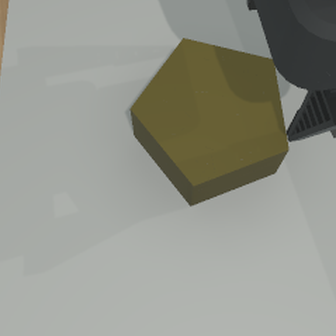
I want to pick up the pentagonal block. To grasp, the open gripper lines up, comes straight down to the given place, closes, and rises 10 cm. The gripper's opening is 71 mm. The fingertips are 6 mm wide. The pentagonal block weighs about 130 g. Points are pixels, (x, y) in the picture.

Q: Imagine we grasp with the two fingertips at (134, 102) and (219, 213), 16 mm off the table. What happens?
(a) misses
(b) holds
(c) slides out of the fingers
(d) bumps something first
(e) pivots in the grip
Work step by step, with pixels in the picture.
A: Way in: clear.
The fingers overlap it by 21 mm from their tips.
Width at the pads: 53 mm
Once gripped, the pads press on it about 20° from head-on.
Weight: about 130 g
Center of mass: (211, 119), 26 mm horizontally from the middle of where it's gripped
The pads can hold that.
Answer: b
